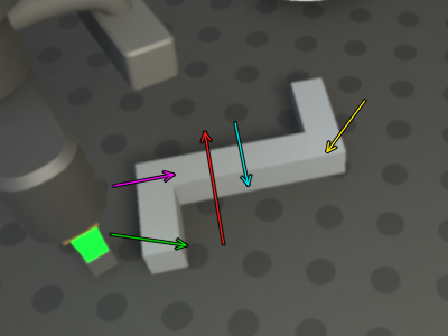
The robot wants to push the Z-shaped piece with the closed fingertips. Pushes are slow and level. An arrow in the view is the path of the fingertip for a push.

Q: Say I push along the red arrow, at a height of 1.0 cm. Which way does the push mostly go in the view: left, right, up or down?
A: up

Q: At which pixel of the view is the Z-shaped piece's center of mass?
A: (243, 168)

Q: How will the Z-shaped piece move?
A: It slides, and turns clockwise by about 35° (seen from above).
